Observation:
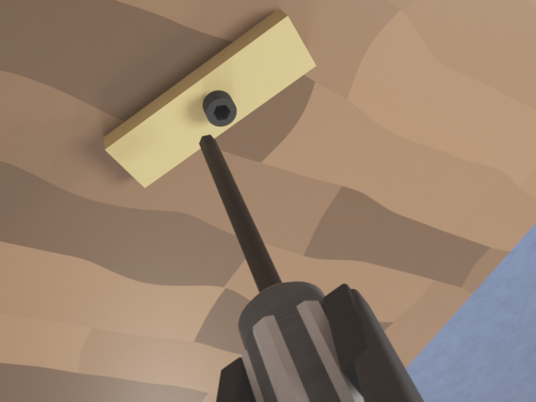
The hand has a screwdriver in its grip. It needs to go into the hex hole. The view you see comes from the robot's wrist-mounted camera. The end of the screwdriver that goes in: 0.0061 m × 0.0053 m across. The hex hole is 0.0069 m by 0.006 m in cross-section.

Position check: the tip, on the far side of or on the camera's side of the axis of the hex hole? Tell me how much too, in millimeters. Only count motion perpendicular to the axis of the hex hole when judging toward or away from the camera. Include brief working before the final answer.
Tip at (206,141), hex hole at (221,112)
Gap along the axis ≈ 13.5 mm
Pushed straight in, it lands at (199,124)
Its miss has a component of 1.5 px away from the camera
Scale that way ≈ 2.38 px/mm
Offset = 1.5 / 2.38 = 0.6 mm
Final answer: 0.6 mm to the far side
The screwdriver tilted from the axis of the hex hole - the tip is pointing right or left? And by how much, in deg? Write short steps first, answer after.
Tip at (206,141)
50 mm back along its center line: (244,226)
If it were straight, that would be at (241,225)
The difference has a component of 1.9 px right
At about 3.58 px/mm, that's 1.9 / 3.58 = 0.5 mm
Its rear end leans asin(0.5 / 50) = 1° that way, so its tip points left
Final answer: 1° left
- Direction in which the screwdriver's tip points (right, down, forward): [-0.30, -0.57, 0.77]
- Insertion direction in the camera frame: [-0.29, -0.57, 0.77]
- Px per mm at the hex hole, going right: 2.7
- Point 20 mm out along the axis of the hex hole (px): (234,137)
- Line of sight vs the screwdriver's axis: 31°
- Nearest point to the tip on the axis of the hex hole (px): (230,129)
